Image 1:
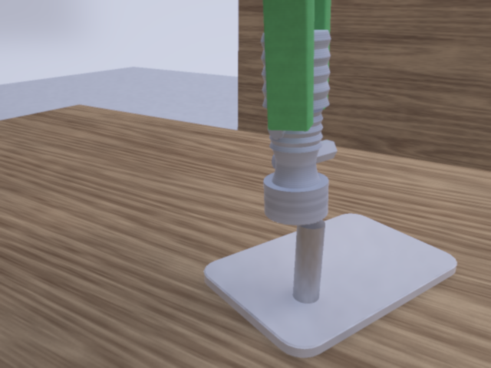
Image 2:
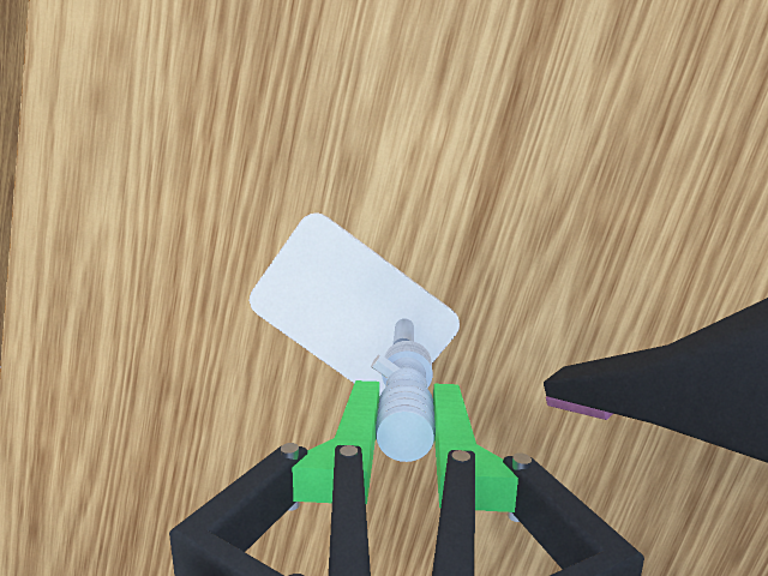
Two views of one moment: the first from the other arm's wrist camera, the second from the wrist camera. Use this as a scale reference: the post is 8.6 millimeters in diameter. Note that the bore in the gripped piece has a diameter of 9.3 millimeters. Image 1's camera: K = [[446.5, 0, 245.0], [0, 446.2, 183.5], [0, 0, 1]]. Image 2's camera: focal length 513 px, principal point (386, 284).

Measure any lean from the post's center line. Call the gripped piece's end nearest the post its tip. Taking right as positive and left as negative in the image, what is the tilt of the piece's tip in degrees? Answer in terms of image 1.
3°

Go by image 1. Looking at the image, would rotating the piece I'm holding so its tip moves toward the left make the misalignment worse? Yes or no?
No

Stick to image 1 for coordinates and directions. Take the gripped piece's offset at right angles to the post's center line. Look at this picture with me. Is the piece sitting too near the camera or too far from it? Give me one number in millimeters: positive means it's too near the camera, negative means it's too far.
+1.1 mm

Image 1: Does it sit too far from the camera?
No.

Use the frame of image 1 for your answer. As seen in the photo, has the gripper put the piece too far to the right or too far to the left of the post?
It has put it too far to the left.
